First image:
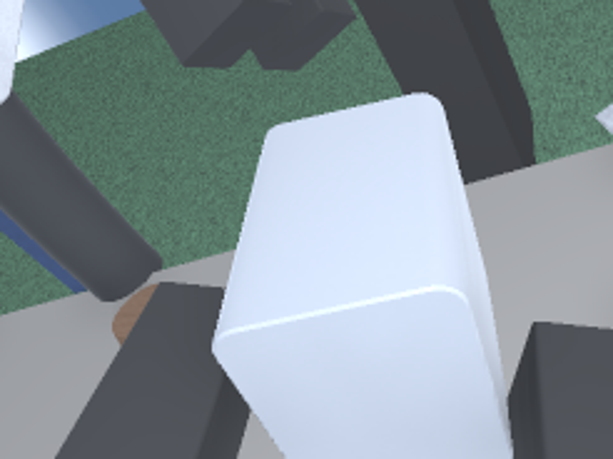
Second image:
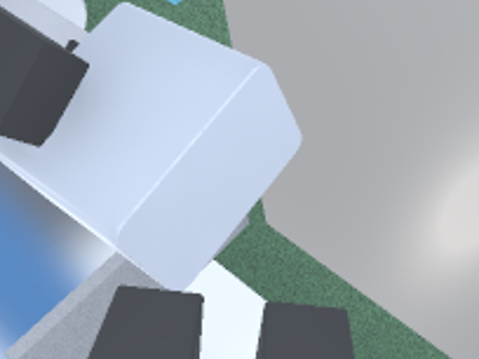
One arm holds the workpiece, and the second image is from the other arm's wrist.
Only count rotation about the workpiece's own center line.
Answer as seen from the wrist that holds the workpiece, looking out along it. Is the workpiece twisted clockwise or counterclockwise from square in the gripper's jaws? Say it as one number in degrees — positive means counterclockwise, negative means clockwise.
20

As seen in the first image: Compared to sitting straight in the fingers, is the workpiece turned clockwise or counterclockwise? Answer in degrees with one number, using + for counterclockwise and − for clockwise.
20
